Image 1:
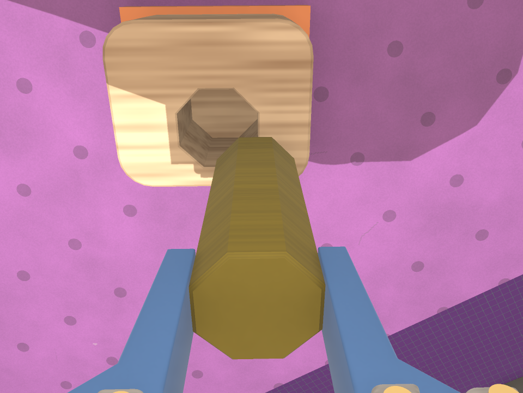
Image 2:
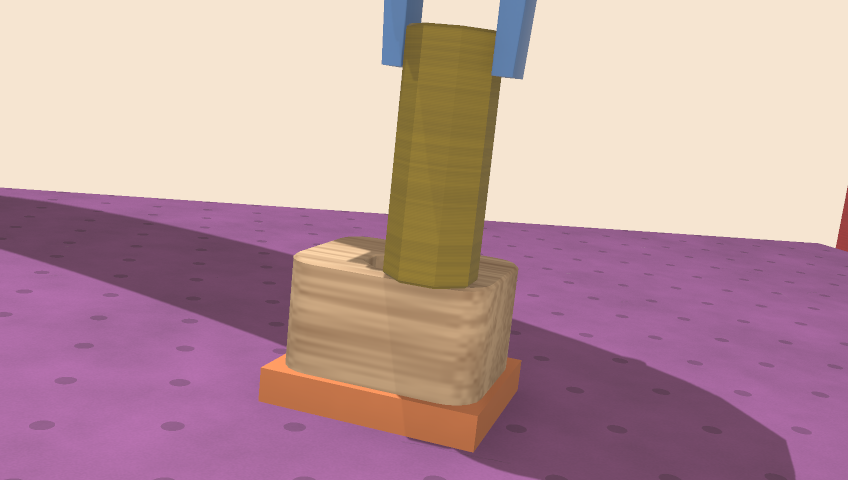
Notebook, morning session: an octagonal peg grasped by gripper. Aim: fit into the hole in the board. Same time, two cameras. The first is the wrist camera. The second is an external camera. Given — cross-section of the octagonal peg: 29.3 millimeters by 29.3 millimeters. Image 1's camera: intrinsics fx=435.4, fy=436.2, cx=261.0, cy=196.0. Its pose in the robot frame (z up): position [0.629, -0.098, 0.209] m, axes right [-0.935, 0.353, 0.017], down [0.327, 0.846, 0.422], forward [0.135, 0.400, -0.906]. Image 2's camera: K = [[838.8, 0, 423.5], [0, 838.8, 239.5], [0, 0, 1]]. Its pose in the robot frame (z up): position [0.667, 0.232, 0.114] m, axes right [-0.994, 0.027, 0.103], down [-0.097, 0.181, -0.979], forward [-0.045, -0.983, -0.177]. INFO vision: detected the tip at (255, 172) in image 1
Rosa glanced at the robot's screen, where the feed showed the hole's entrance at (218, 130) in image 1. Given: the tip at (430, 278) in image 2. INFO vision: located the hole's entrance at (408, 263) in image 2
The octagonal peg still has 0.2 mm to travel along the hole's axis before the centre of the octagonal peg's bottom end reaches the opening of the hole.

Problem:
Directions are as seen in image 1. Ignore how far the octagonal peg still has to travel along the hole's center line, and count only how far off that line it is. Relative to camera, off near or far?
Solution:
Far
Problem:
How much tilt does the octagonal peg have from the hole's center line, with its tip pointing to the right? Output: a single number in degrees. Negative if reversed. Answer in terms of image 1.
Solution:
0
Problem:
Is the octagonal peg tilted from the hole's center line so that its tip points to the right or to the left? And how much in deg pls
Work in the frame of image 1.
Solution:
0°
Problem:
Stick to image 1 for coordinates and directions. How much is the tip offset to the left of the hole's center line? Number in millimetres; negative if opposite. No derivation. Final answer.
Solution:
-15.8
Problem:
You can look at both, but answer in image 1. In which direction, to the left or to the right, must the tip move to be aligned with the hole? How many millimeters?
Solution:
Left, 15.8 mm
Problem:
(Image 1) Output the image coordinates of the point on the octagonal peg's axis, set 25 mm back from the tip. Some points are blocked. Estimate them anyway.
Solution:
(256, 200)
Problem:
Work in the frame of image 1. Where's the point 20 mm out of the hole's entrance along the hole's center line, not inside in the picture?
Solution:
(213, 147)
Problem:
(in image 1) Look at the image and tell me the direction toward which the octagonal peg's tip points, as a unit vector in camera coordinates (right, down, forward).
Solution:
[-0.02, -0.42, 0.91]
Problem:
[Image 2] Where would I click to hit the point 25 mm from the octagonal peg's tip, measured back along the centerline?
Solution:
(438, 203)
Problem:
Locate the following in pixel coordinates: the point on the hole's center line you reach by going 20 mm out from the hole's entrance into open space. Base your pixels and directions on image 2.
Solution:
(414, 208)
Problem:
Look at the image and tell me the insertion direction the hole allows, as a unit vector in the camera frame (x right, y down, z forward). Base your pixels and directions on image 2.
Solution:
[-0.10, 0.98, 0.18]
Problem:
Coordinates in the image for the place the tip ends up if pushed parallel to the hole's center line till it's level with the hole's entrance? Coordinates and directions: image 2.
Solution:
(430, 278)
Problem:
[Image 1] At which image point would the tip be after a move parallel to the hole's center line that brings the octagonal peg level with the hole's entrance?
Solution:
(255, 172)
